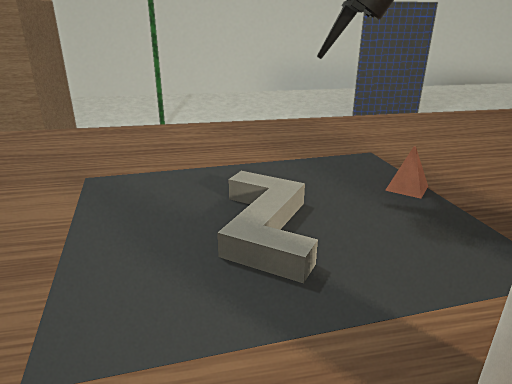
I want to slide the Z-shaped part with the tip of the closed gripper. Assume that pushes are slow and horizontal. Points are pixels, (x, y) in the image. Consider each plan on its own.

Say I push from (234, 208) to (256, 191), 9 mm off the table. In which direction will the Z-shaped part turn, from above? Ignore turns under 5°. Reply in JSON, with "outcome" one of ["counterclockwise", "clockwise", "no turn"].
{"outcome": "clockwise"}

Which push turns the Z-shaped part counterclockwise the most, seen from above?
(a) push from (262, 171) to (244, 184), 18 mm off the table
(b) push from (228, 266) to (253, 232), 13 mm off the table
(a)

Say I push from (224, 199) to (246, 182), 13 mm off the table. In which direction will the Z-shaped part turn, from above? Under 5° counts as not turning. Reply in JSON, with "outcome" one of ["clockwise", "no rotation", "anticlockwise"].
{"outcome": "clockwise"}

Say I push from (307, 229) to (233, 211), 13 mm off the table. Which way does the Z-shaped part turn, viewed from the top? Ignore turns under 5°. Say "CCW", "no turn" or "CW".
CW

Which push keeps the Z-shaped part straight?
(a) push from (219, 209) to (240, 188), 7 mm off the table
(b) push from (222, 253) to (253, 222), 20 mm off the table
(b)

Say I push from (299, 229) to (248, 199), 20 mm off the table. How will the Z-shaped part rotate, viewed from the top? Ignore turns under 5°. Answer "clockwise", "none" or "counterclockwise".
none

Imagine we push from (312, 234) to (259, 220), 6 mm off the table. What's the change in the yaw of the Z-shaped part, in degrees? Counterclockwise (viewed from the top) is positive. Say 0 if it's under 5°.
0

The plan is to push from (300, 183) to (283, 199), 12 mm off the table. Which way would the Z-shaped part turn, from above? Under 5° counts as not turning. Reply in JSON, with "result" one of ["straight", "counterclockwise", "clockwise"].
{"result": "straight"}
